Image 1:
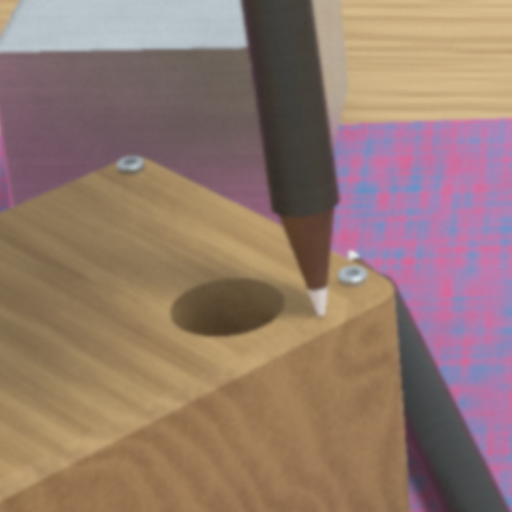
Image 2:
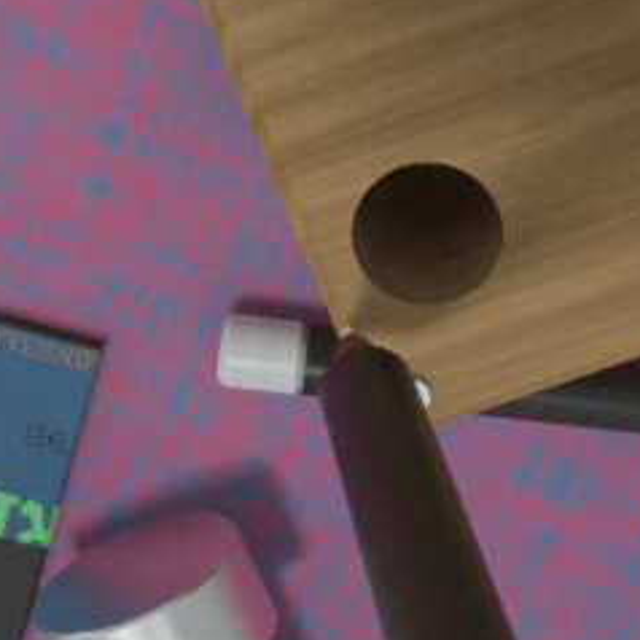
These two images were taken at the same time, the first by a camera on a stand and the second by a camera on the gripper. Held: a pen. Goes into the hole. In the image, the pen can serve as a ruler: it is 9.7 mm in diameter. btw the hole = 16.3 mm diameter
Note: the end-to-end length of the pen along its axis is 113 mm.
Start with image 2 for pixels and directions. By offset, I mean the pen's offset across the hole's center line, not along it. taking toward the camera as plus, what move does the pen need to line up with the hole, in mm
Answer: +11.3 mm
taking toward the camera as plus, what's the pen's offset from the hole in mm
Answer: -11.3 mm
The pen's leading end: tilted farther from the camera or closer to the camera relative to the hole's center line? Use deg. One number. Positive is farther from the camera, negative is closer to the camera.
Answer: +1
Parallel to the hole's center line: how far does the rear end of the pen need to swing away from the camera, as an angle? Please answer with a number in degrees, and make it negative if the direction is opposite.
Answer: +1
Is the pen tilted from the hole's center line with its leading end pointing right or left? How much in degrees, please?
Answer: Left, 8°
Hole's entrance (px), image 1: (227, 307)
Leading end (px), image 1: (321, 313)
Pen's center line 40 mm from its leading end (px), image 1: (283, 47)
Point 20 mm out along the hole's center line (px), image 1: (214, 183)
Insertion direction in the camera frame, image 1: [0.01, 0.90, 0.43]
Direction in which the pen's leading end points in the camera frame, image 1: [0.08, 0.95, 0.31]
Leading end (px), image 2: (347, 331)
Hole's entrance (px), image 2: (427, 234)
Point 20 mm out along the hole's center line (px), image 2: (429, 300)
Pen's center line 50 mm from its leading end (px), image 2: (415, 539)
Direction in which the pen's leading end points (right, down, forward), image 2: [-0.21, -0.33, 0.92]
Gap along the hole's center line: 0.2 mm
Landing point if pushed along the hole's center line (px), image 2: (347, 330)
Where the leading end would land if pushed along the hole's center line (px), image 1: (321, 315)
